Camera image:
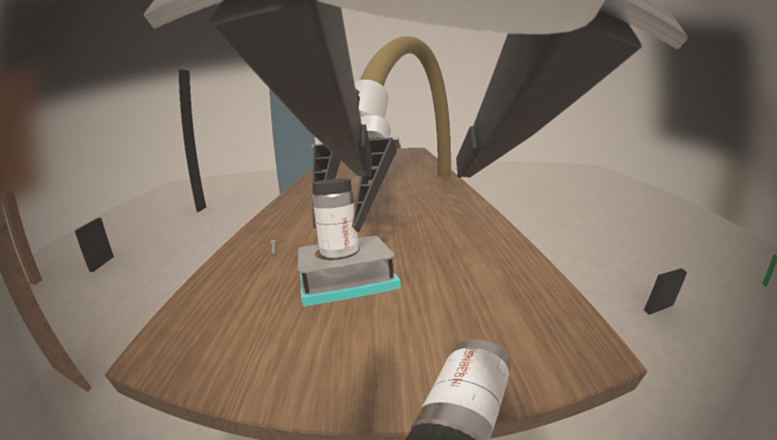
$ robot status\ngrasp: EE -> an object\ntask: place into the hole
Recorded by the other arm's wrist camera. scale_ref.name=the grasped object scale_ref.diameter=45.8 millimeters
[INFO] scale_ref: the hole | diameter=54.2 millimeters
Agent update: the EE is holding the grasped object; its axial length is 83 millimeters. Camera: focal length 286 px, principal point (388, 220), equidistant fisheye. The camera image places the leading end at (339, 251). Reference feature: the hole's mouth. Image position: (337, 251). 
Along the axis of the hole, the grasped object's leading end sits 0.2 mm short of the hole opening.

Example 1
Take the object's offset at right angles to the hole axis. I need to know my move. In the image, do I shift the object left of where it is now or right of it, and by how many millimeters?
Left of it, 2.5 mm

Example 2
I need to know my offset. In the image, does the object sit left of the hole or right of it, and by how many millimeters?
Right of it, 2.5 mm

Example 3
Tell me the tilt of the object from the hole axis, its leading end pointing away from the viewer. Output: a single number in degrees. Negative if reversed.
0

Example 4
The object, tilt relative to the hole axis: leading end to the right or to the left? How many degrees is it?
0°

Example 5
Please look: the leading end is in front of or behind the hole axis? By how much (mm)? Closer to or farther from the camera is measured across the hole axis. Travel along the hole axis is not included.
Unclear from this view: somewhere between 12.0 mm in front and 3.0 mm behind. I'd look again from closer, or from another side.

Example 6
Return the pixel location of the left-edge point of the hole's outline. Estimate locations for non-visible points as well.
(314, 254)

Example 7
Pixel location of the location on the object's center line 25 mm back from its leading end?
(336, 231)

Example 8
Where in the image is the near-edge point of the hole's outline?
(338, 259)

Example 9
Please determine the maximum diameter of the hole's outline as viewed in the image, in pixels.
45

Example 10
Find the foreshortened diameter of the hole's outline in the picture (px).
16

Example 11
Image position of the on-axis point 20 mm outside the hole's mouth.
(335, 235)

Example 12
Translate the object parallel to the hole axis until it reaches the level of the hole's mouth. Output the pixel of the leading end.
(339, 251)

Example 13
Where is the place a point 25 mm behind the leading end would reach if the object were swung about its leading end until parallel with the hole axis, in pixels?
(336, 231)
